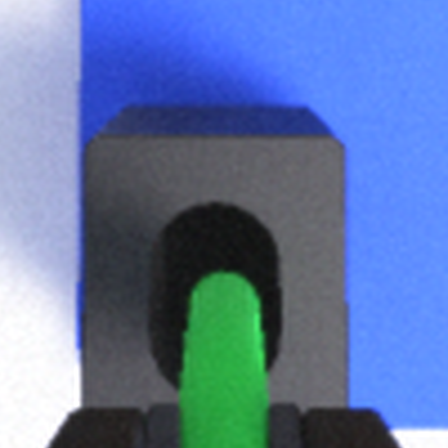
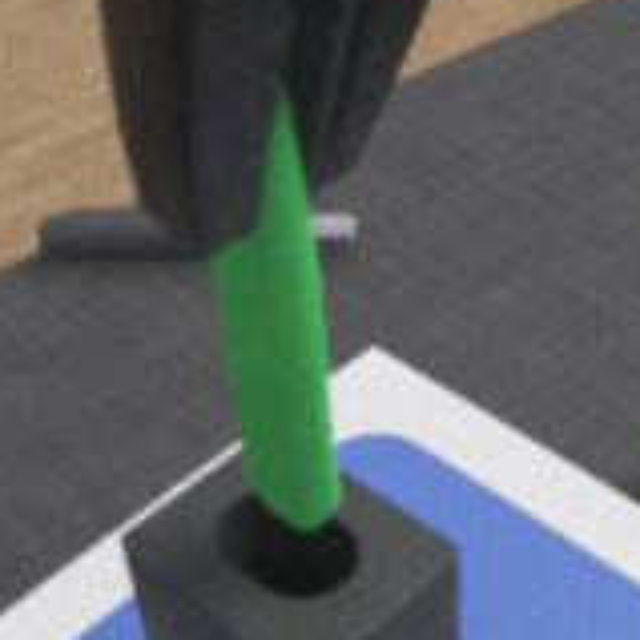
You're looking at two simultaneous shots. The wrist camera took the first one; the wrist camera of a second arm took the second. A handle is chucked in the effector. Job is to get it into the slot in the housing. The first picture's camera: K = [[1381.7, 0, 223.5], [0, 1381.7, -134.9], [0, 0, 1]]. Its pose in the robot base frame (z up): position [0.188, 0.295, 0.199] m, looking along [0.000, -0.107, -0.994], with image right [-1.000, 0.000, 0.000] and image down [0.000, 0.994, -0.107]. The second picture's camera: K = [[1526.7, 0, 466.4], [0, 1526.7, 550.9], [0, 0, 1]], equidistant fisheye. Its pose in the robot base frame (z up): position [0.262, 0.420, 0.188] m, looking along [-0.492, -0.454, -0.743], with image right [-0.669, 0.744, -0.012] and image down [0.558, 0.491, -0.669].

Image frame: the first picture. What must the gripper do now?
It's lined up and straight, so push it straight in.
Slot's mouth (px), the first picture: (215, 301)
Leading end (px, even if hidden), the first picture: (223, 331)
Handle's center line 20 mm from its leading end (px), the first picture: (223, 389)
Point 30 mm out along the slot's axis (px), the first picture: (212, 381)
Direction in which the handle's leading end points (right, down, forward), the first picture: [0.00, 0.10, 0.99]
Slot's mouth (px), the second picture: (285, 542)
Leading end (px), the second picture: (295, 509)
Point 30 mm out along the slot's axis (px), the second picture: (257, 345)
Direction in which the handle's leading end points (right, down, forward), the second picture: [0.01, 0.67, 0.74]
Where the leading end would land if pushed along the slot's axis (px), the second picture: (300, 545)
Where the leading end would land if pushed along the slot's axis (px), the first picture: (223, 317)
